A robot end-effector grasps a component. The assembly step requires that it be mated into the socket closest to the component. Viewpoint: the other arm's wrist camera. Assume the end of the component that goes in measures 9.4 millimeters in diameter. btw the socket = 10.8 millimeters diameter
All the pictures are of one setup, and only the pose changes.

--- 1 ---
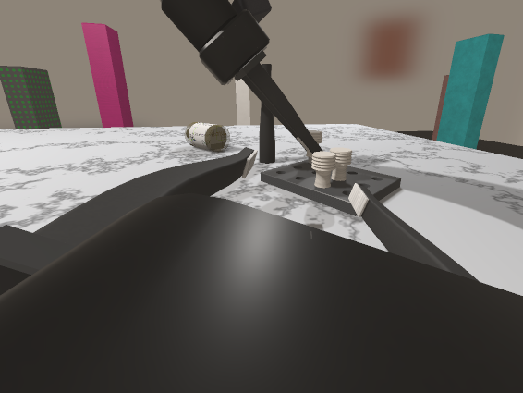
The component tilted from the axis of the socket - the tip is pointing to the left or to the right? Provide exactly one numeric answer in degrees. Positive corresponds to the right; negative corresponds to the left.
0

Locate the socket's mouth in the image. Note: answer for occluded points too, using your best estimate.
(312, 163)

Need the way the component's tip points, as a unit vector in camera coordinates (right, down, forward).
[-0.01, 0.96, 0.29]

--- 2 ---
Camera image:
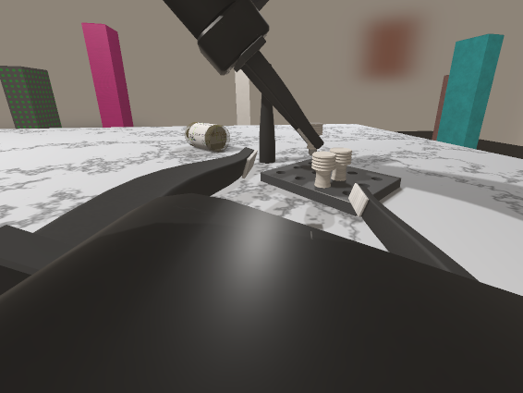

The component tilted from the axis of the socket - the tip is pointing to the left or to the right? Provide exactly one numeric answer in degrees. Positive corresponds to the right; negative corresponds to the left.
0

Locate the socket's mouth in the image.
(312, 163)

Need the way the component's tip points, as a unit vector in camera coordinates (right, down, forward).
[-0.01, 0.96, 0.29]

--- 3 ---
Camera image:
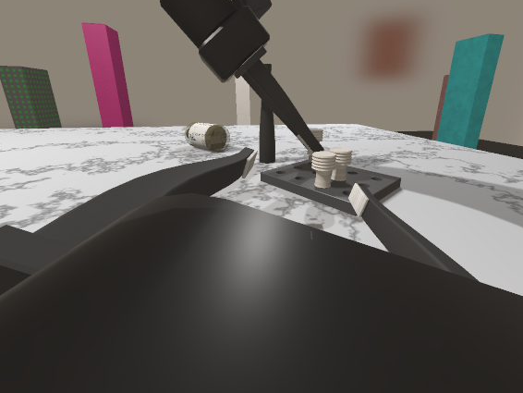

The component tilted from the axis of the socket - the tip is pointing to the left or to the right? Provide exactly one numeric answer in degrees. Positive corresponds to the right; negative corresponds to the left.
0

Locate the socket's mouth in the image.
(312, 163)

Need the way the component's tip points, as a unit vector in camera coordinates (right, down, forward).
[-0.01, 0.96, 0.29]

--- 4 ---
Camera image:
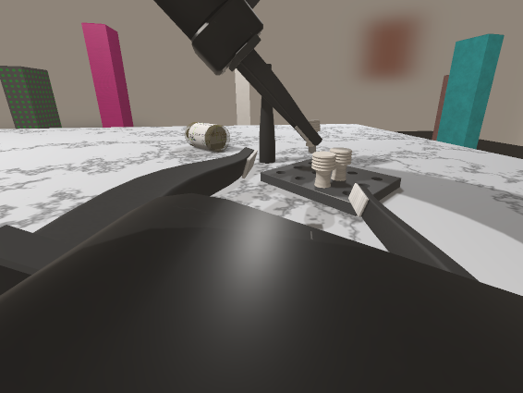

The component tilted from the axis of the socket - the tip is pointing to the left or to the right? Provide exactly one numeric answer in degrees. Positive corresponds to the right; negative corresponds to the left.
+5

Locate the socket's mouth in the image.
(312, 163)

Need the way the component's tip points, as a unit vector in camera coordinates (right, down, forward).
[0.07, 0.97, 0.23]

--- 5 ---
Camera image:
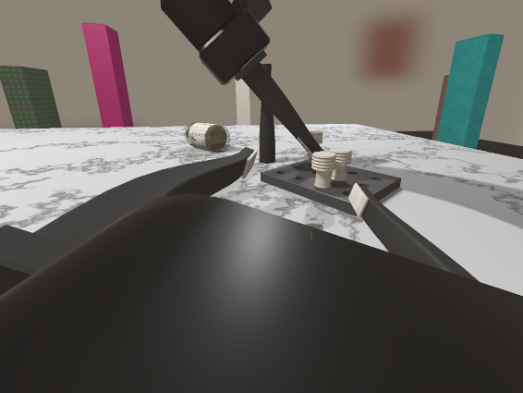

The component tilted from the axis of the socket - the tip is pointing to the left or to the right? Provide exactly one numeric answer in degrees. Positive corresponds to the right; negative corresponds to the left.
0

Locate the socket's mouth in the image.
(312, 163)

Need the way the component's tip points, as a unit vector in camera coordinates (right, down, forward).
[-0.01, 0.96, 0.29]

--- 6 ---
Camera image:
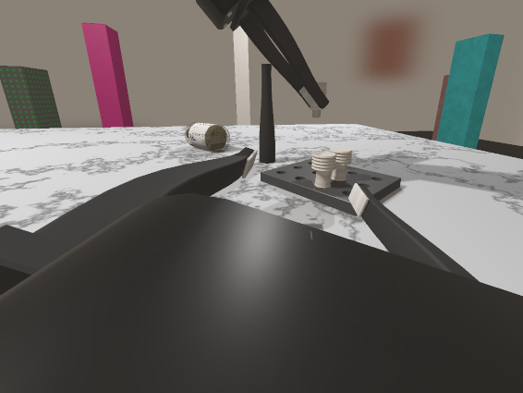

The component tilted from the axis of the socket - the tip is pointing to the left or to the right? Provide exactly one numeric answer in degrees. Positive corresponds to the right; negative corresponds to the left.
+1

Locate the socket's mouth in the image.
(312, 163)

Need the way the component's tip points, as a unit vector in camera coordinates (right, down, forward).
[0.00, 0.96, 0.28]

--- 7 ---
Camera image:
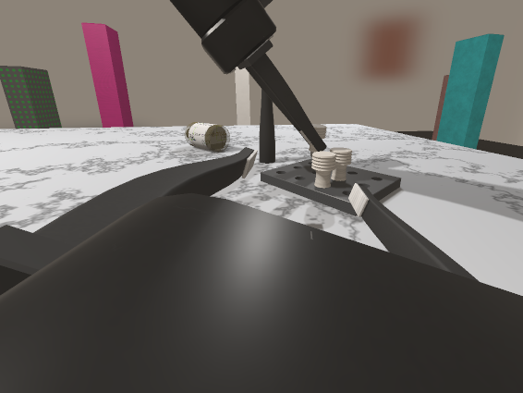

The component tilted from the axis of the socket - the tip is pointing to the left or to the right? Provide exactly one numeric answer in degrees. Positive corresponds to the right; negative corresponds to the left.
-3

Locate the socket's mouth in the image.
(312, 163)

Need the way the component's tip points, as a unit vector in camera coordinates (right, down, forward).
[-0.06, 0.93, 0.37]

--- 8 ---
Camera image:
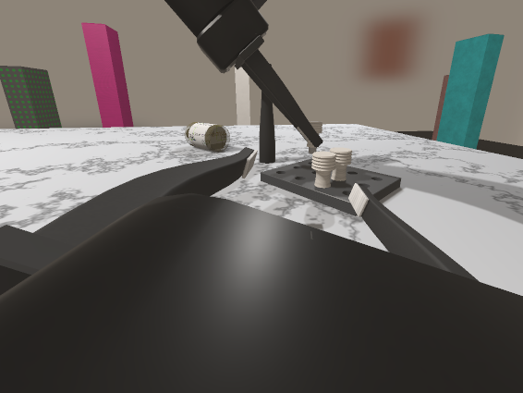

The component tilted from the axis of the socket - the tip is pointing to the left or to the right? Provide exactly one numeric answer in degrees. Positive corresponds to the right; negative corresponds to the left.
+1

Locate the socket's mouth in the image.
(312, 163)

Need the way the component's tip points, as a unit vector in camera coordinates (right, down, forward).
[0.00, 0.97, 0.25]
